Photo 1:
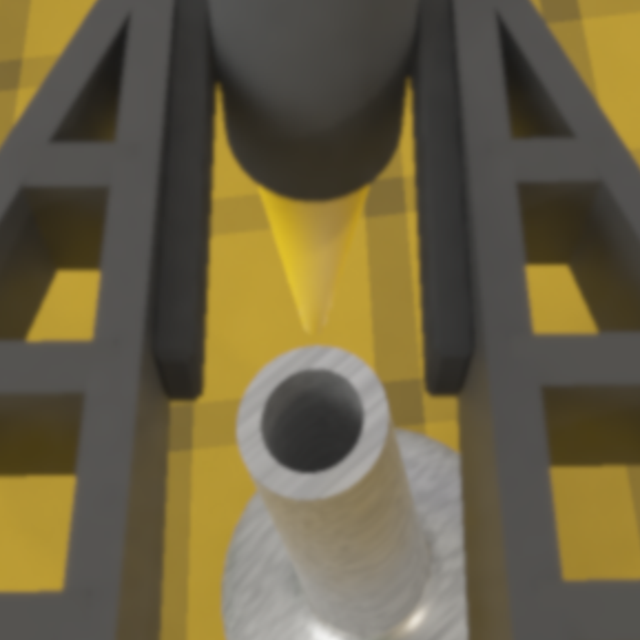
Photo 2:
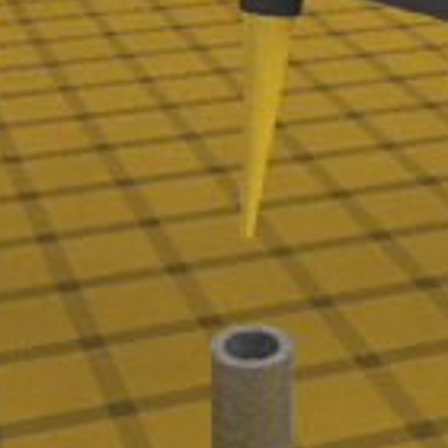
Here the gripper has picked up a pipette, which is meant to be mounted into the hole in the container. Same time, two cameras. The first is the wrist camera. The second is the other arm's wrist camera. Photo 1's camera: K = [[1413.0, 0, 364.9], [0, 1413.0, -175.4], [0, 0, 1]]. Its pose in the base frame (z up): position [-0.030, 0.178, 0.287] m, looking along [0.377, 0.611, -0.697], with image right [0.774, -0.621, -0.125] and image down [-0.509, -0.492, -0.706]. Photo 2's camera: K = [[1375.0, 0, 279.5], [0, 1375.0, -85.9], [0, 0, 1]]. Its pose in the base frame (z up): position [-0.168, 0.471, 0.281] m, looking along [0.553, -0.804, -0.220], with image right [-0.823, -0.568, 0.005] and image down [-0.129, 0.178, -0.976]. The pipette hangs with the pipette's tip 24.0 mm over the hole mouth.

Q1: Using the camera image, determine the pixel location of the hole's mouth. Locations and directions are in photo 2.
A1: (251, 345)
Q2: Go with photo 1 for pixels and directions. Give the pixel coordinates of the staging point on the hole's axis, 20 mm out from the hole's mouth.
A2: (284, 343)
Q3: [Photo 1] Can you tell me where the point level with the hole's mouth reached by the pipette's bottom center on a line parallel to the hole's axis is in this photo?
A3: (344, 418)
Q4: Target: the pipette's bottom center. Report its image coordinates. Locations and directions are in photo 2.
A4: (247, 236)
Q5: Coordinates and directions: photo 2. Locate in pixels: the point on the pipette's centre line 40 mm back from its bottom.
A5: (265, 55)
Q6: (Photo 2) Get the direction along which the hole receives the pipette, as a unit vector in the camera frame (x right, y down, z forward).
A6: [-0.01, 0.98, 0.22]
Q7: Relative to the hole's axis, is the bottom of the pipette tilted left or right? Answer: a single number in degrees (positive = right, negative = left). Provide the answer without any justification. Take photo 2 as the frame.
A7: -6
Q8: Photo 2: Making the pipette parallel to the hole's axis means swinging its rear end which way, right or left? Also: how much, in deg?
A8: Left, 6°
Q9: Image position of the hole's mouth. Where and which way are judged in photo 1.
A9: (312, 419)
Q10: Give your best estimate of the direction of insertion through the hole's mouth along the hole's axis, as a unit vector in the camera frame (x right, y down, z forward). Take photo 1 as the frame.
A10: [0.13, 0.71, 0.70]
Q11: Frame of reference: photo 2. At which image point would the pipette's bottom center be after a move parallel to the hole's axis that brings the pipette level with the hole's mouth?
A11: (247, 336)
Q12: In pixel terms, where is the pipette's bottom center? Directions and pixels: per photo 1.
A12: (314, 324)
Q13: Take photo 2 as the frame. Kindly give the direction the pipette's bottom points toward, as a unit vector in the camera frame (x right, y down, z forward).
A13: [-0.10, 0.99, 0.03]
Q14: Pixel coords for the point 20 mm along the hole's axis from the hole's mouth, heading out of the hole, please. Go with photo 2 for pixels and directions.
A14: (251, 261)
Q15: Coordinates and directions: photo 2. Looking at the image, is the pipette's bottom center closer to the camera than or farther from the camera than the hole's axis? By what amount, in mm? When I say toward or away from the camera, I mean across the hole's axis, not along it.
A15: Farther, 3.7 mm
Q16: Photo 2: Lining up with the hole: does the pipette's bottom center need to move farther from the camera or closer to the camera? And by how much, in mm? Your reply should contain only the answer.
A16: Closer, 3.7 mm
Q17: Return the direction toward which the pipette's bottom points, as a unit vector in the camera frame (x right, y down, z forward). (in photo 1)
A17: [-0.03, 0.60, 0.80]
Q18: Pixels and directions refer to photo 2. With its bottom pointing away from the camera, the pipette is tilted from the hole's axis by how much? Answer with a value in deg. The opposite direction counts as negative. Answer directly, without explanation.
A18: -11
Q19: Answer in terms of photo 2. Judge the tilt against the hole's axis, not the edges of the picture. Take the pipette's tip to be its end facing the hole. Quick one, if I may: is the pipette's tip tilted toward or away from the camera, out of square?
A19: Toward
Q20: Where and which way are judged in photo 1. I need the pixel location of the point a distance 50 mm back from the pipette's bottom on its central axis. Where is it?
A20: (314, 117)
